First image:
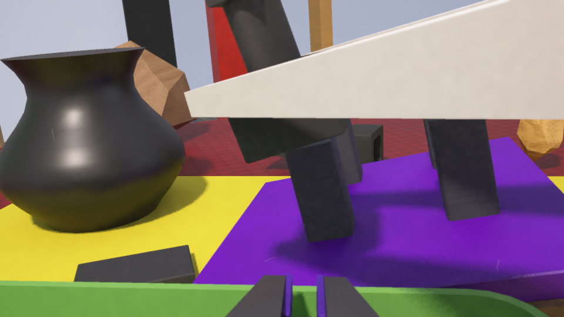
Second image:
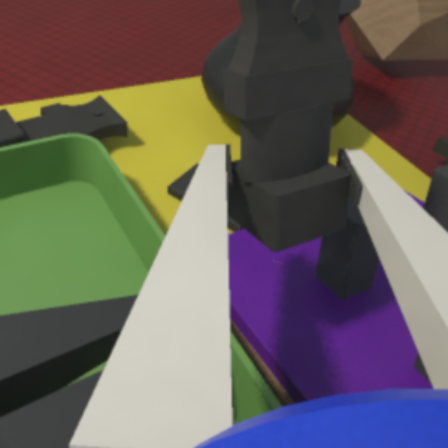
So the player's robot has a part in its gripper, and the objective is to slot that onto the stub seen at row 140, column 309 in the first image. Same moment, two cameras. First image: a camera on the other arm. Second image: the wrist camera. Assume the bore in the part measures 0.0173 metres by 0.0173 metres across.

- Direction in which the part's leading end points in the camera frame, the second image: [0.05, 0.92, 0.39]
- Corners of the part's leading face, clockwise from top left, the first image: (268, 137), (354, 109), (346, 133), (244, 165)
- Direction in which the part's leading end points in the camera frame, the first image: [0.36, 0.91, 0.22]
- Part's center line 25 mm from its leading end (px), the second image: (286, 145)
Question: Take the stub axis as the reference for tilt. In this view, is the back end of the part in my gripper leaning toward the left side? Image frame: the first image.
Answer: Yes
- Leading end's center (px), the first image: (302, 135)
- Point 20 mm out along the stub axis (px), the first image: (295, 86)
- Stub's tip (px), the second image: (358, 207)
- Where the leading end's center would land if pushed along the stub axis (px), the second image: (280, 247)
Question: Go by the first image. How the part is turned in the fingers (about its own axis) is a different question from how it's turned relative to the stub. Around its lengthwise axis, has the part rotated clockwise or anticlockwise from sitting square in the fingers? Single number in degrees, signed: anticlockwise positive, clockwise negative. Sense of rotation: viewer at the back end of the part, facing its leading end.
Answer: 29.6
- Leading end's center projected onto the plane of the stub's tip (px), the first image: (312, 172)
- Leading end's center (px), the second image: (284, 220)
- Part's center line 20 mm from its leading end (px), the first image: (276, 64)
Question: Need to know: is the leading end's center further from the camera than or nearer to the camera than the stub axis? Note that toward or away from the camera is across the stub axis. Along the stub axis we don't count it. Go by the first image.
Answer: Nearer
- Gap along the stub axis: 10.5 mm
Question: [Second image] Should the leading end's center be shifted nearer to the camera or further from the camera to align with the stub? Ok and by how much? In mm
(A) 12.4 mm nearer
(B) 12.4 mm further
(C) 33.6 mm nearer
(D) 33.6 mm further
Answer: D
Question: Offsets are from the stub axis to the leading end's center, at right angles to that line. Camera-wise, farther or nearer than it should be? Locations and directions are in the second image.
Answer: Nearer
